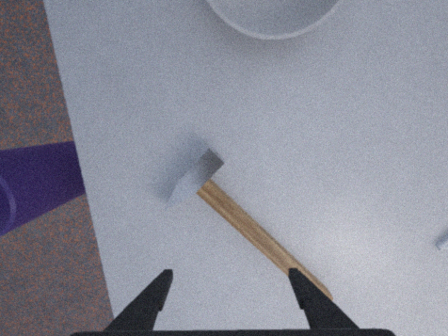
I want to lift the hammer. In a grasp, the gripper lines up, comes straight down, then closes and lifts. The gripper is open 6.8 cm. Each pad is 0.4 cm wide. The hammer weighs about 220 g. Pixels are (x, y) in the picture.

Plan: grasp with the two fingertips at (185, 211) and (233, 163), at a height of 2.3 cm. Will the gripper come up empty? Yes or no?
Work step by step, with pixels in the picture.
Way in: clear.
Between the pads: nothing. They close 0.8 cm short of it.
Answer: Yes
